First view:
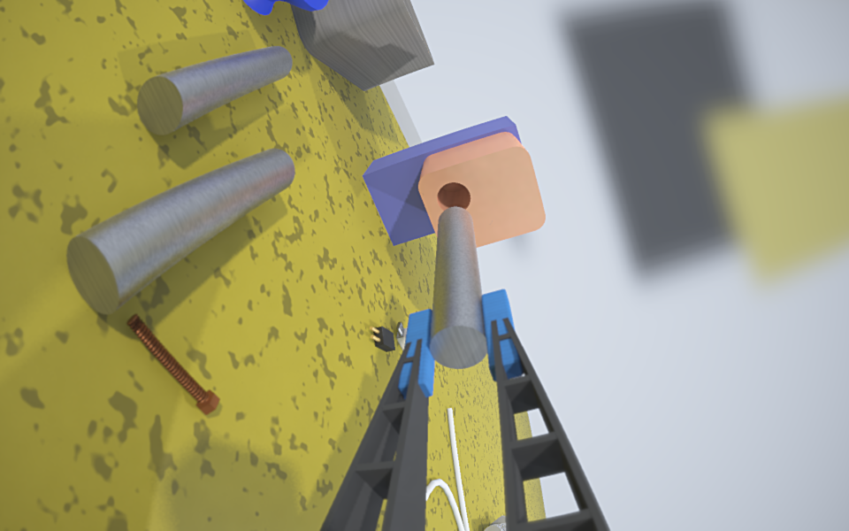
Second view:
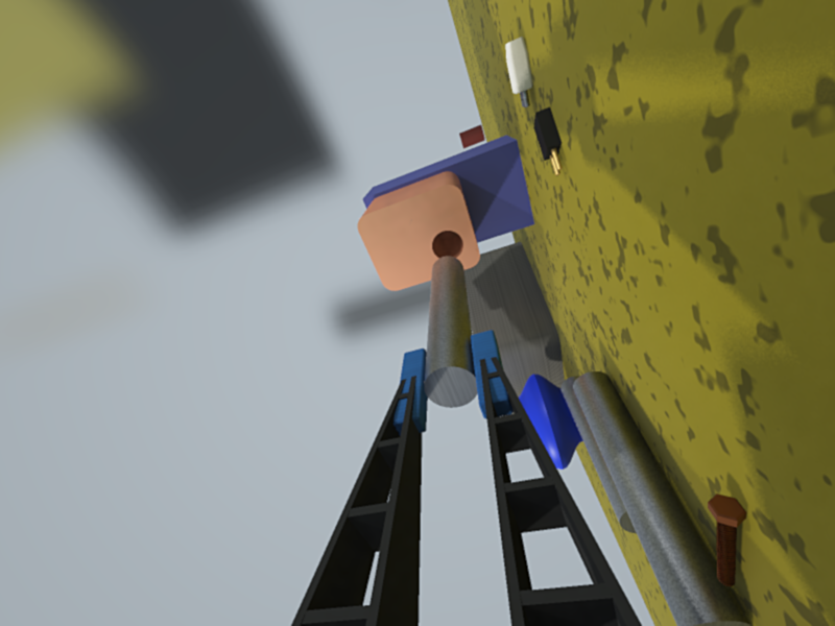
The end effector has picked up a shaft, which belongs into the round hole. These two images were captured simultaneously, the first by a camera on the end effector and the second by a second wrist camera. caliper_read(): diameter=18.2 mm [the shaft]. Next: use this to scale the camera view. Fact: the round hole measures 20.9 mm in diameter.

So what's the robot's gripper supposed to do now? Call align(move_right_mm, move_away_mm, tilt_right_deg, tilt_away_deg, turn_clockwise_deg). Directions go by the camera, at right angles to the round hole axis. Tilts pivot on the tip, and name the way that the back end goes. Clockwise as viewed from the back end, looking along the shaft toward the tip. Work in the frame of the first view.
align(-0.4, 0.7, 0, 0, 0)
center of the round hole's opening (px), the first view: [453, 198]
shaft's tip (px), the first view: [455, 222]
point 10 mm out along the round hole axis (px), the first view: [454, 204]
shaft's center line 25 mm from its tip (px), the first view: [456, 244]
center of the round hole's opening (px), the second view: [447, 245]
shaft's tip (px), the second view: [447, 271]
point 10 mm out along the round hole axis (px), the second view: [447, 251]
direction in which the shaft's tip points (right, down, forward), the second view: [0.06, -0.51, 0.86]
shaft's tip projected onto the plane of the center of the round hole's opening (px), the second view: [447, 246]
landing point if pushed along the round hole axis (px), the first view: [454, 197]
